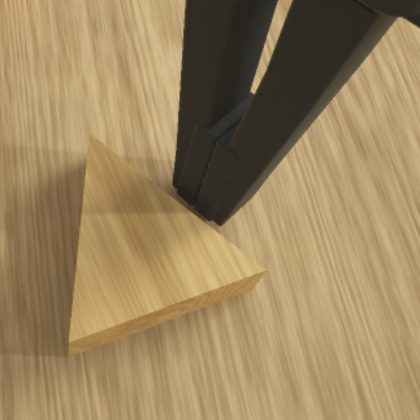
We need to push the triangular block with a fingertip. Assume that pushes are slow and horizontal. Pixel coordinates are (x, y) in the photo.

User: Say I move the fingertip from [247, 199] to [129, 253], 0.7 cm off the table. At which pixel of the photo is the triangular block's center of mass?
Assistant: [138, 253]

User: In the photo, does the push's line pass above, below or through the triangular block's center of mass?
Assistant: Through it

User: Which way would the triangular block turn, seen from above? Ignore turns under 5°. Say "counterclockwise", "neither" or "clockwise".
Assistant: neither
